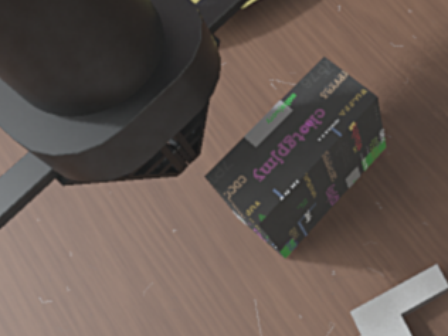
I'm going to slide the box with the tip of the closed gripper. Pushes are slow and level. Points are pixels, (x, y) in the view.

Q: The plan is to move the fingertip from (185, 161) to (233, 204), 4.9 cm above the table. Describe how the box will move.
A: It slides, and turns counterclockwise by about 20° (seen from above).
